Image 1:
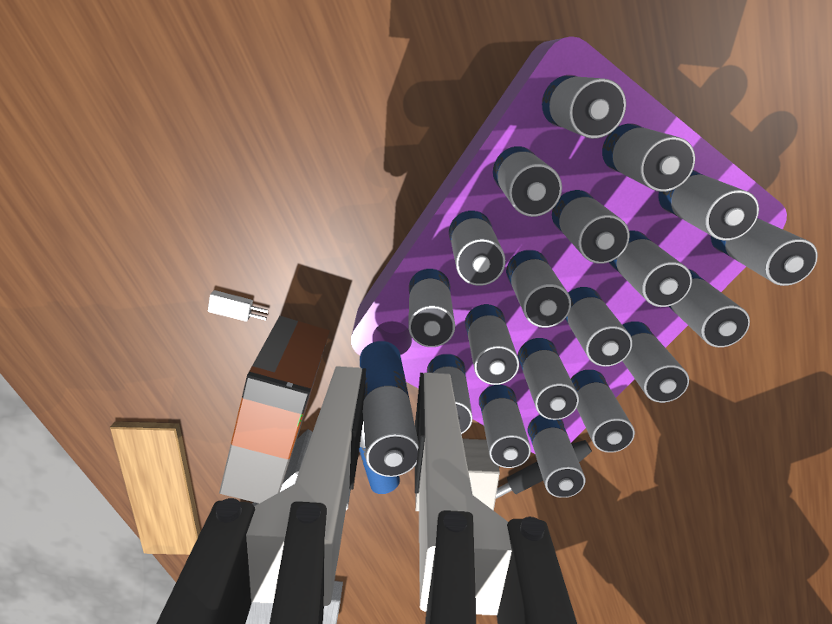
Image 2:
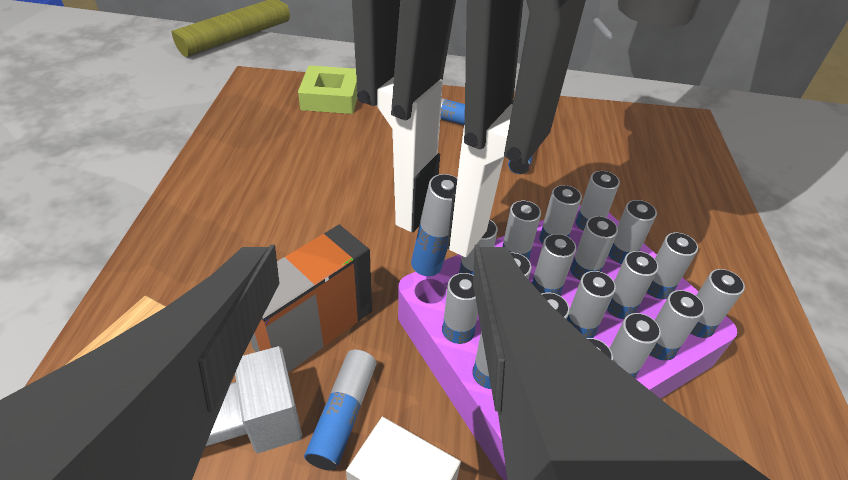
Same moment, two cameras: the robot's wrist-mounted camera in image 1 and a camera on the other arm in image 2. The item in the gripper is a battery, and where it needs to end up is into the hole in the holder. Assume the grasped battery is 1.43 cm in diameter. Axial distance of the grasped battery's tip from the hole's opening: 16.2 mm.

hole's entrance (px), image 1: (392, 339)
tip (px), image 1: (380, 358)
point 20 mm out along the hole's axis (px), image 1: (389, 367)
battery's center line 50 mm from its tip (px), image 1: (393, 456)
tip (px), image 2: (426, 264)
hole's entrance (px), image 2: (430, 291)
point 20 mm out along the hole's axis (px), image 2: (432, 262)
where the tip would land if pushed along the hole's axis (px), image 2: (424, 286)
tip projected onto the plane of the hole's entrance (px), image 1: (382, 336)
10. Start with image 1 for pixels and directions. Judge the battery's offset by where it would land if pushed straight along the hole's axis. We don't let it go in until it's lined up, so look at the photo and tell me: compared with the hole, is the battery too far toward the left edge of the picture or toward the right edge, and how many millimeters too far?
Toward the left edge, 3.6 mm
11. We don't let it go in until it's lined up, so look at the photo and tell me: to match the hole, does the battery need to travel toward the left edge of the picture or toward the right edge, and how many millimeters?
Toward the right edge, 3.6 mm
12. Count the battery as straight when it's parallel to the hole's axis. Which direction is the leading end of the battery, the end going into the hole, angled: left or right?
left
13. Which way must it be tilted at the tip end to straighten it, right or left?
right
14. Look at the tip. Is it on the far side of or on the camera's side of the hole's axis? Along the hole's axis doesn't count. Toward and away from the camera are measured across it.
camera's side
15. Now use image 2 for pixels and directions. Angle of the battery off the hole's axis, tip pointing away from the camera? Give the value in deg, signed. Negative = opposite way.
+3
